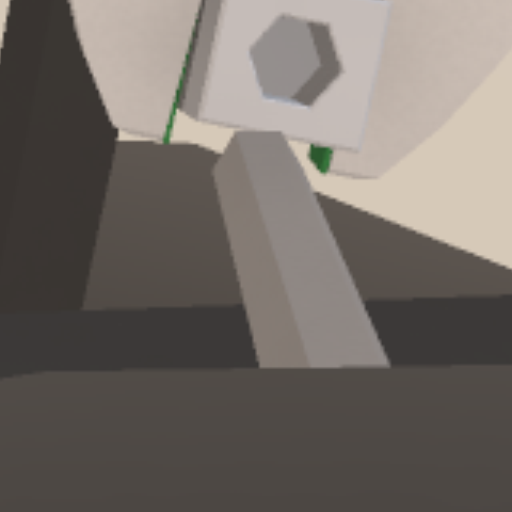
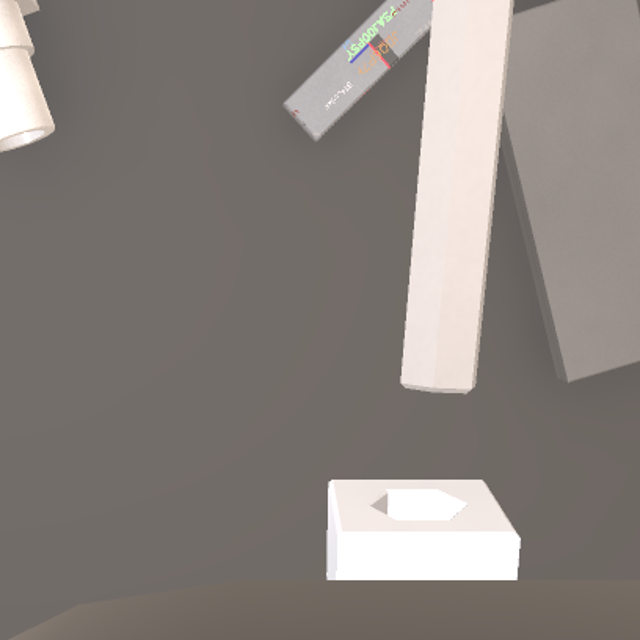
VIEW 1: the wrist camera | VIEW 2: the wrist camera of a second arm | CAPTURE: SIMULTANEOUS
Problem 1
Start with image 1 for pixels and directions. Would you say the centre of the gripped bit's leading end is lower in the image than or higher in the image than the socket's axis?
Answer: lower
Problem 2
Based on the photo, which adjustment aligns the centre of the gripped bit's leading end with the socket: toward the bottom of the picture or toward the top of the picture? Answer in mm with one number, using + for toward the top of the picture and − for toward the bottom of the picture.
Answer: 8.4
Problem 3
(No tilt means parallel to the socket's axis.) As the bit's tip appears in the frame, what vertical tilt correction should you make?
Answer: Tip tilted down
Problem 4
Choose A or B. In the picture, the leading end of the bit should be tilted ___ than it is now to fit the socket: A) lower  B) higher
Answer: A
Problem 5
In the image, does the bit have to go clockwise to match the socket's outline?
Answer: Yes.
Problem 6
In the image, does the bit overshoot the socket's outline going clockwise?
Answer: No.
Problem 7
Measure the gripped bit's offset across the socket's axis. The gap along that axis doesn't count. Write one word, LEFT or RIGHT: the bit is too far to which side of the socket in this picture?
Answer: LEFT
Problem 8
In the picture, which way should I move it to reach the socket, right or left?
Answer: right
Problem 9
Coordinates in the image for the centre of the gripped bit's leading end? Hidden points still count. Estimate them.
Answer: (257,168)
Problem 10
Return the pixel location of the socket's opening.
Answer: (296,61)
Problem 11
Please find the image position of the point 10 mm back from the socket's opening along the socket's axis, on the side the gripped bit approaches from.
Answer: (319,69)
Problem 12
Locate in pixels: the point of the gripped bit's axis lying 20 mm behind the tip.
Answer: (279,232)
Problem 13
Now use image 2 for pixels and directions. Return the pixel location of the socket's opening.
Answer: (417,503)
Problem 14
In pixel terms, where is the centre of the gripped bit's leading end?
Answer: (437,389)
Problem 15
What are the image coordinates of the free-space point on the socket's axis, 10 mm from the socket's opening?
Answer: (422,393)
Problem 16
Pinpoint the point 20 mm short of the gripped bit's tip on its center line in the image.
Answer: (458,169)
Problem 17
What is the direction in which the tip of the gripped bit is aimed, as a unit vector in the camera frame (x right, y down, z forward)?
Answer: [-0.06, 0.98, 0.17]
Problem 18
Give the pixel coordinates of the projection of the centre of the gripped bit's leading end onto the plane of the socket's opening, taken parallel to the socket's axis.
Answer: (433,470)
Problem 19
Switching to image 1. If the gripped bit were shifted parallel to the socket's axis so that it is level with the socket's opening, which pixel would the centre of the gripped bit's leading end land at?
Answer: (241,158)
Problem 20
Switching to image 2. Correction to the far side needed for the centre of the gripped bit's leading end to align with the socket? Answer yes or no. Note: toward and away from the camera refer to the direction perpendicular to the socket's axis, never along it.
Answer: no
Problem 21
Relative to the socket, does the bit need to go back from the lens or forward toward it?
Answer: Forward toward the lens, 9.5 mm.
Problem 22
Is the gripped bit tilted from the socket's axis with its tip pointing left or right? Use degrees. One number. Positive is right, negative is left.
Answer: -2
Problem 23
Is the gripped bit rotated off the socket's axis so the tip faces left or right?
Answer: left
